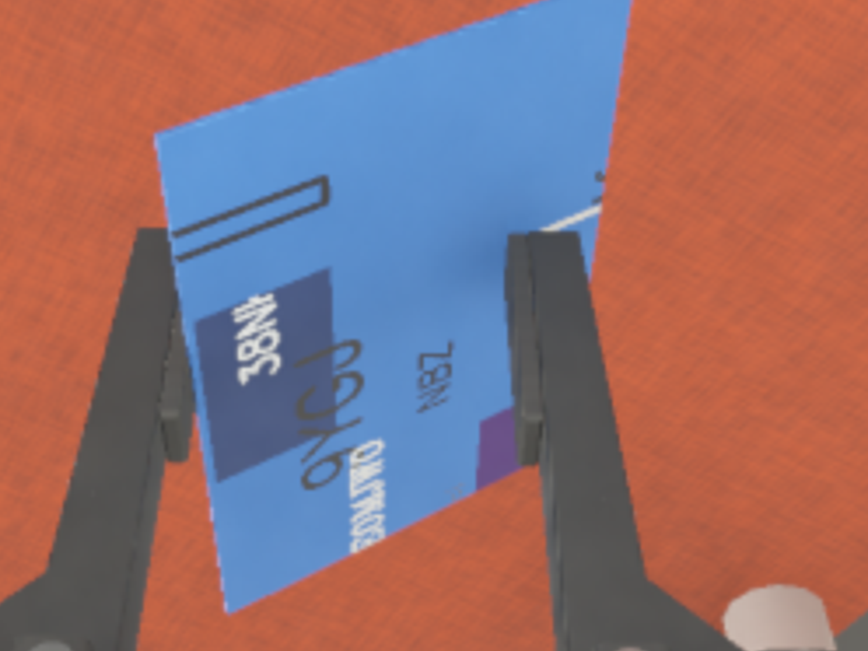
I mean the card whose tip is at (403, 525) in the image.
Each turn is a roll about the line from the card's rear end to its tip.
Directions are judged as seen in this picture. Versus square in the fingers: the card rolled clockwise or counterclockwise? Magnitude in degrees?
Counterclockwise, 29.5°
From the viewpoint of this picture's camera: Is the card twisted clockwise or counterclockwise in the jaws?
Counterclockwise
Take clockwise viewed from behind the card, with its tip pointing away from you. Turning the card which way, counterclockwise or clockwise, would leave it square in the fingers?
Clockwise
